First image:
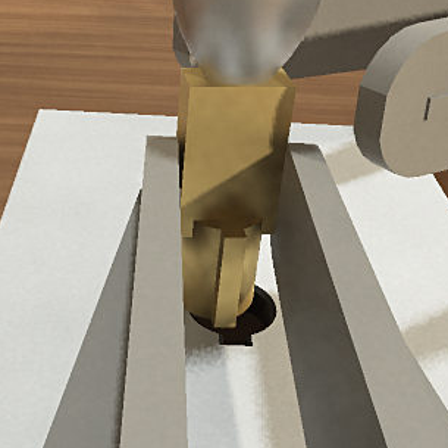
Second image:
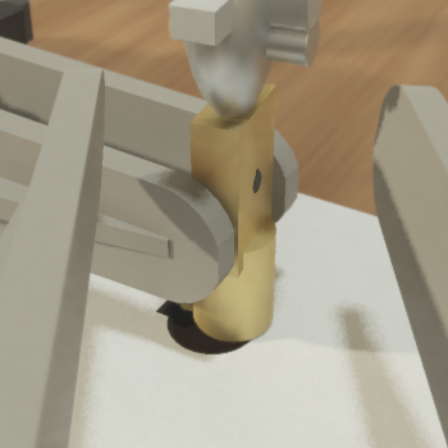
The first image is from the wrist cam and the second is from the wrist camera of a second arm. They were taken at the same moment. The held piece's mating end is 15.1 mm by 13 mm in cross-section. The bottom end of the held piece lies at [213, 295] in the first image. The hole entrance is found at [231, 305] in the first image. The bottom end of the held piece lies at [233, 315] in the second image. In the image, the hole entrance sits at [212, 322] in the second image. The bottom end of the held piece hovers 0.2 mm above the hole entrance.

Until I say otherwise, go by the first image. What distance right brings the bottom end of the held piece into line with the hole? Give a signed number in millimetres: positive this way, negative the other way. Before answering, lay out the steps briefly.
Bottom at [213, 295], hole at [231, 305]
Gap along the axis ≈ 0.2 mm
Pushed straight in, it lands at [213, 296]
Its miss has a component of 19.3 px left
Scale that way ≈ 6.07 px/mm
Offset = 19.3 / 6.07 = 3.2 mm
=> 3.2

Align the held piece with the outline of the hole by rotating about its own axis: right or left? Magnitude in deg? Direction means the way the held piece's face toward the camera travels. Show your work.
Across its bottom, its midline runs from [177, 297] to [249, 293]
Matched to the hole, that would run from [176, 293] to [249, 297]
So it's rolled about 9° right
=> Left, 9°

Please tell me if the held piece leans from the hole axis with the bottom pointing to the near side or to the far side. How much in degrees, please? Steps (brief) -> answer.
If it were straight, the held piece would be seen about 52° from end-on
It's seen about 52° from end-on
Its upper end leans 52 - 52 = 0°
=> 0°

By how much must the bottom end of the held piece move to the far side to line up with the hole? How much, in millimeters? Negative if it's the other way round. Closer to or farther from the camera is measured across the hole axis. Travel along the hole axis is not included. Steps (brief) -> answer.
The first image: bottom at [213, 295], hole at [231, 305]
The second image: bottom at [233, 315], hole at [212, 322]
Let g be the gap along the axis, d the offset away from the first image's camera, and s the offset to the right in the first image
s ≈ -3.2 mm
In the first image it looks 1.2 mm out along the axis: 0.78 g + 0.63 d + 0.01 s = 1.2
In the second image it looks 1.0 mm out along the axis: 0.75 g - 0.42 d - 0.51 s = 1.0
Solving: g = 0.1 mm, d = 1.8 mm
=> -1.8
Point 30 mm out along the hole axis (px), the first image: [252, 142]
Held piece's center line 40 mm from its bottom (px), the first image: [238, 69]
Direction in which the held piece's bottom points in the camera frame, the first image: [-0.07, 0.88, 0.48]
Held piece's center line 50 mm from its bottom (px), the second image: [235, 30]
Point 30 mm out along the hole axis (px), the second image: [210, 162]
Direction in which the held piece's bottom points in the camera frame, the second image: [0.01, 0.89, 0.46]
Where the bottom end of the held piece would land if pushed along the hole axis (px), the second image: [233, 316]
